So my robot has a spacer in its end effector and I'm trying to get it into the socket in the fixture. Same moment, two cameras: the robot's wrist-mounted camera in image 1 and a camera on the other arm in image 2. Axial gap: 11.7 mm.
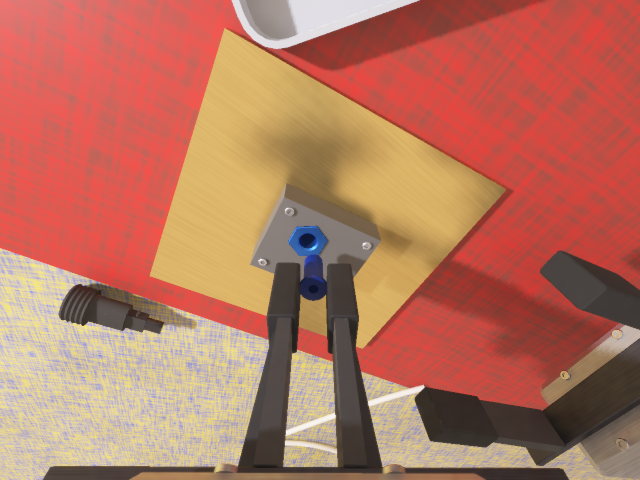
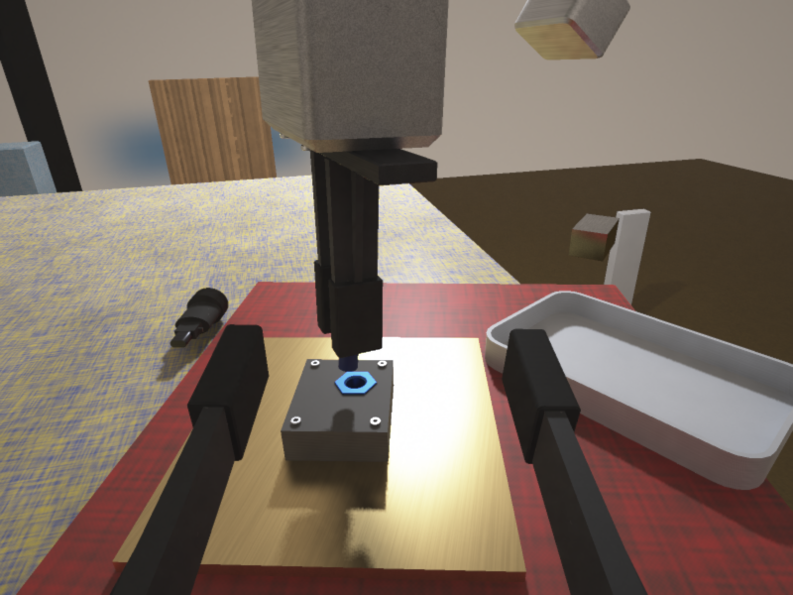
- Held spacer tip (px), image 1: (313,262)
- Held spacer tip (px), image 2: (347,366)
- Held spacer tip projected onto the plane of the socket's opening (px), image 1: (313,248)
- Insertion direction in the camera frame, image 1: [-0.01, -0.56, 0.83]
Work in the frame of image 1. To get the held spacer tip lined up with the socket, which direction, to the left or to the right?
Left
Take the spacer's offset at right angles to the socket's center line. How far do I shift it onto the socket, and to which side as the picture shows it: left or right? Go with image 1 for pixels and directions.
3.1 mm to the left
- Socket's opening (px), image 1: (307,242)
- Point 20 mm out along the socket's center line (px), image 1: (307,266)
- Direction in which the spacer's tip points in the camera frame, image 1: [-0.02, -0.45, 0.89]
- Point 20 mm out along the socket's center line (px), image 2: (353,346)
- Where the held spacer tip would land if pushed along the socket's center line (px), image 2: (349,387)
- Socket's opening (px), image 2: (355,381)
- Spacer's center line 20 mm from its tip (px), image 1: (313,285)
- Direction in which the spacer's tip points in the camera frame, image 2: [-0.10, 0.92, 0.39]
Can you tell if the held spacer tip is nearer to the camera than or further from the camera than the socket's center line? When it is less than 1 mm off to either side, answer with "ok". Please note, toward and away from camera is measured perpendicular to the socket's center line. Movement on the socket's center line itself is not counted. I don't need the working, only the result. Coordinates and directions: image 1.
Further
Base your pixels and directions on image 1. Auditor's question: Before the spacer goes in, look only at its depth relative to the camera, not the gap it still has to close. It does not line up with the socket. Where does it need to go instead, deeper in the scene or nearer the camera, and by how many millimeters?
Nearer the camera, 4.1 mm
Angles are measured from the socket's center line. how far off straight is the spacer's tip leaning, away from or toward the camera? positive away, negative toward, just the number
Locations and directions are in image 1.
+7°
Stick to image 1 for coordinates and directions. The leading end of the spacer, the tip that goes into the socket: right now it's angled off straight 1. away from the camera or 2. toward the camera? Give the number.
1
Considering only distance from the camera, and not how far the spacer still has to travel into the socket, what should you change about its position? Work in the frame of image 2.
Move it farther from the camera
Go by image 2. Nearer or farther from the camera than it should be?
nearer
